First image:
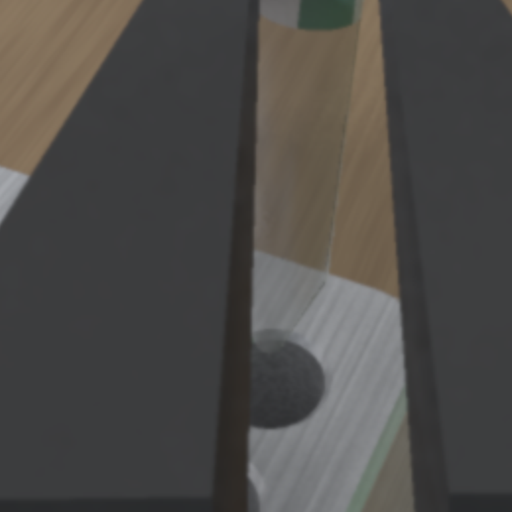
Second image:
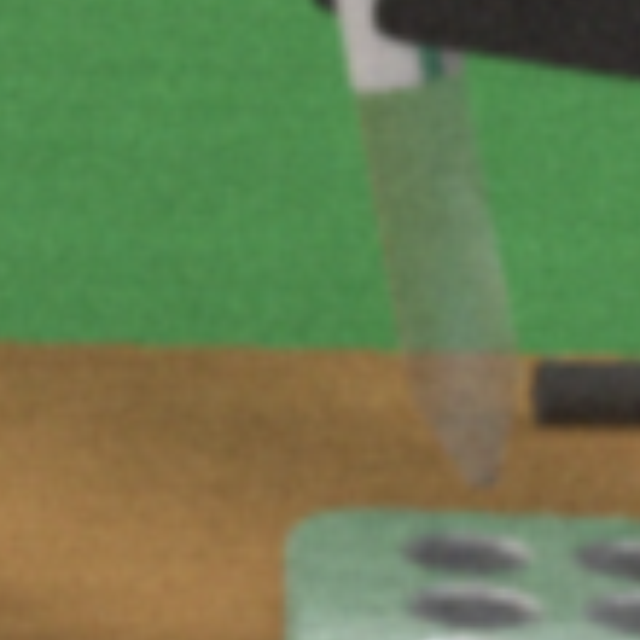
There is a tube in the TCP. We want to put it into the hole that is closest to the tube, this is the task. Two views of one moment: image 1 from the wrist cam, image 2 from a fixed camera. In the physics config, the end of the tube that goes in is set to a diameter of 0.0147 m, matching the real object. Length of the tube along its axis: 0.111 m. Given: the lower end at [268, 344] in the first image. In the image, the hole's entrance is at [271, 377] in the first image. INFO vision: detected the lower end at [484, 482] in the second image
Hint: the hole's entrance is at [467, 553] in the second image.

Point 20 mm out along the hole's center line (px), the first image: [266, 284]
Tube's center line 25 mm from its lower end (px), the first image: [285, 198]
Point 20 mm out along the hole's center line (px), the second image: [475, 406]
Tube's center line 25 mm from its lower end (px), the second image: [450, 299]
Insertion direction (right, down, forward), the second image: [-0.06, 0.99, 0.15]
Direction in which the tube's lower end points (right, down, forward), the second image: [0.18, 0.98, 0.12]
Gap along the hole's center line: 9 mm
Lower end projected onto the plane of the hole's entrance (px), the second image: [480, 552]
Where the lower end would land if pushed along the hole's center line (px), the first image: [271, 388]
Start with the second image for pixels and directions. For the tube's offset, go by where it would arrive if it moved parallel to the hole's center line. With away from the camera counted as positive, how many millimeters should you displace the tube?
-1 mm
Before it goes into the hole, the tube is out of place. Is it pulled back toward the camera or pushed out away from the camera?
Pushed out
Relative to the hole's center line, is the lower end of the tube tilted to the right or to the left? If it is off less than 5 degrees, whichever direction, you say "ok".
Right
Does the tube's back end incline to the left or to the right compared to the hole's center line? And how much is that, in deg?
13.4 degrees left
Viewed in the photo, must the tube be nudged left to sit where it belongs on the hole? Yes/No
Yes
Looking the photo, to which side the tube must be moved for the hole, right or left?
Left
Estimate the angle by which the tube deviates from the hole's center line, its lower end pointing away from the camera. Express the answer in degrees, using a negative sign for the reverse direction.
-1.3
